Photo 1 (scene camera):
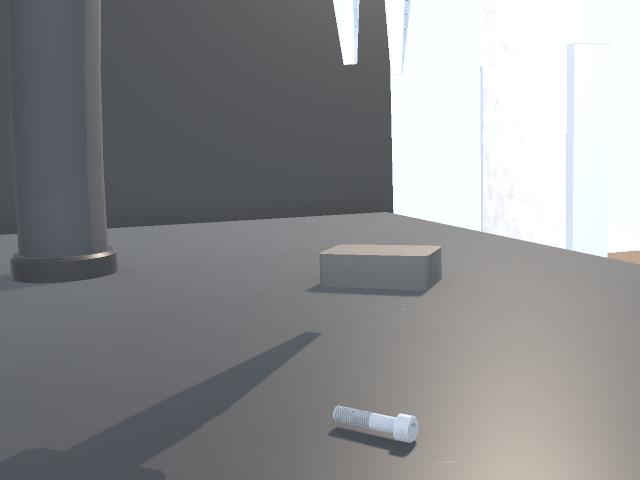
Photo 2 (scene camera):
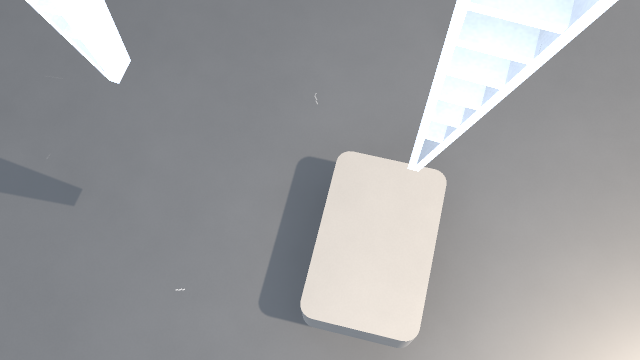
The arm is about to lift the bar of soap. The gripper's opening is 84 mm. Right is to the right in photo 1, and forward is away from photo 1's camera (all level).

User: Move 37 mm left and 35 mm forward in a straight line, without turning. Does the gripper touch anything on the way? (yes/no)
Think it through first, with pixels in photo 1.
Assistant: Path of the gripper's tip: (375, 69) to (321, 76)
Height above the table: 155 mm to 155 mm
Nothing is in the way.
Answer: no
